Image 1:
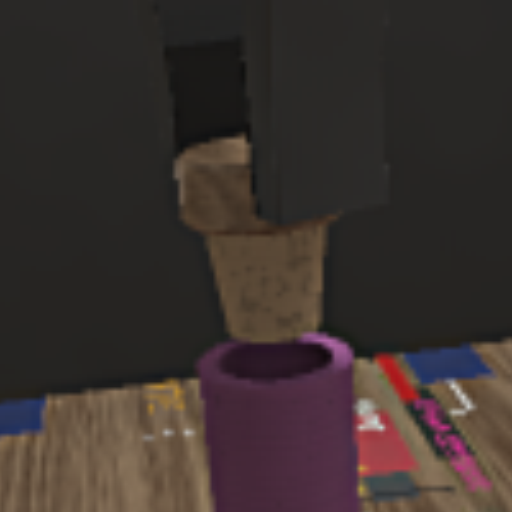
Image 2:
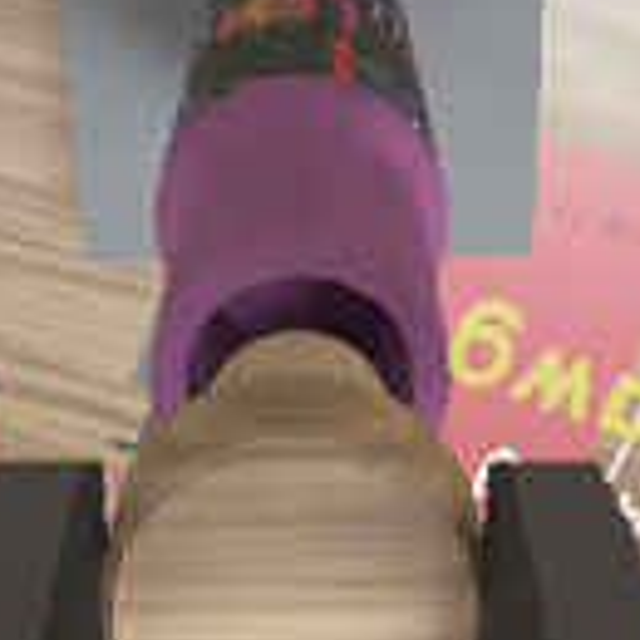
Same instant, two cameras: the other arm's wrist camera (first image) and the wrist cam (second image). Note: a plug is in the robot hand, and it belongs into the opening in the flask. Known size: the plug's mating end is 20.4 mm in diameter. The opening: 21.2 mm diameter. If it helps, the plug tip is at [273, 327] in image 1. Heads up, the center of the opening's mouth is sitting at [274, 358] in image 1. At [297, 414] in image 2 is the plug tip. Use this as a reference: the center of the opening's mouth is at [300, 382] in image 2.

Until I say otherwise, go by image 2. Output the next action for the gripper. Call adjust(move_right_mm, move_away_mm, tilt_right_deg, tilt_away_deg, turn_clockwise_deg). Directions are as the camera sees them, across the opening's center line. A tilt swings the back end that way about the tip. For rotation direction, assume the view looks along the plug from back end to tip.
adjust(0.2, -0.2, 0, 0, 0)
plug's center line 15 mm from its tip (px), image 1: [267, 246]
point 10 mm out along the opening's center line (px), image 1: [270, 306]
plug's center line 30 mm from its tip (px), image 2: [295, 599]
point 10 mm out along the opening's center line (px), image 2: [299, 432]
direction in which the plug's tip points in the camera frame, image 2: [0.01, -0.57, 0.82]
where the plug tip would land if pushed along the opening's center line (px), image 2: [297, 384]
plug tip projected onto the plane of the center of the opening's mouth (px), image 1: [276, 358]
